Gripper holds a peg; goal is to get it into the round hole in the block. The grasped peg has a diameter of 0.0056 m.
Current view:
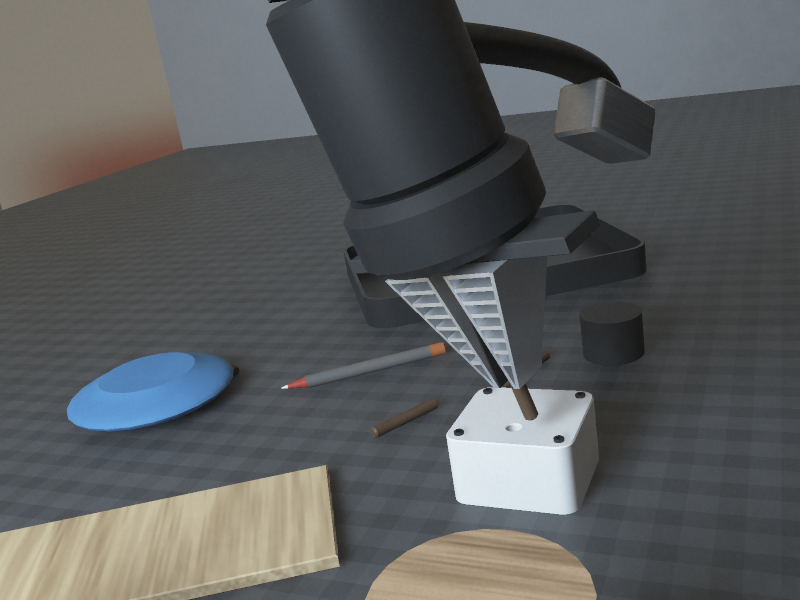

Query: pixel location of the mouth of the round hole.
(513, 427)
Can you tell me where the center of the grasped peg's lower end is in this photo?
(532, 417)
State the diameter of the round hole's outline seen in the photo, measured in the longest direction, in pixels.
16 px
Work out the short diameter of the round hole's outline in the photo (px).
7 px
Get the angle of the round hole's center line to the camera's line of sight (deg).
62 degrees
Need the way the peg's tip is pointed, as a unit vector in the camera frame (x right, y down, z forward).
[0.40, 0.86, 0.32]
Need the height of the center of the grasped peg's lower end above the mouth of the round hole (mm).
6.5 mm
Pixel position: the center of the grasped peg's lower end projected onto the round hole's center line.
(511, 412)
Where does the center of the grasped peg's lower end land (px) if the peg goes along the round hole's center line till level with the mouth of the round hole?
(534, 432)
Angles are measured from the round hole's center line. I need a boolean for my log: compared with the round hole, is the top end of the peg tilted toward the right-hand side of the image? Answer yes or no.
no
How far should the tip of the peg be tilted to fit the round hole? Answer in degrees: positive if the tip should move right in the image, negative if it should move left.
-15°
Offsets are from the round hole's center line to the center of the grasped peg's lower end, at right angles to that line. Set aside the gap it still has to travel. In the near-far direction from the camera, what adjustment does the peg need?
Move it farther from the camera.
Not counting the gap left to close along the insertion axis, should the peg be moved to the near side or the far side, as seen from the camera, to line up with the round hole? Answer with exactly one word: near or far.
far
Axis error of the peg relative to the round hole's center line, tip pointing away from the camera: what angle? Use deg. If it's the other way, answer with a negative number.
3
